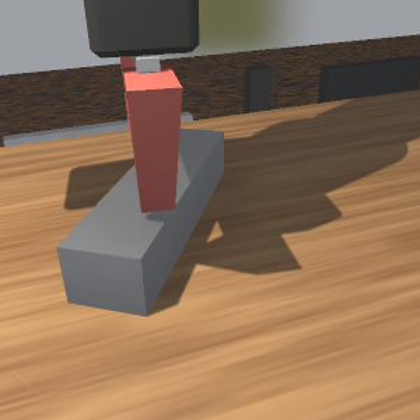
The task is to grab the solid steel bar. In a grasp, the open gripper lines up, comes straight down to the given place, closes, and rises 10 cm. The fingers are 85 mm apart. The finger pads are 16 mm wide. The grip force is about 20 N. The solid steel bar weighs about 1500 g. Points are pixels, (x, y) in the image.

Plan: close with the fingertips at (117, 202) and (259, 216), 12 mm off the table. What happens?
It's held firmly, and lifts cleanly.
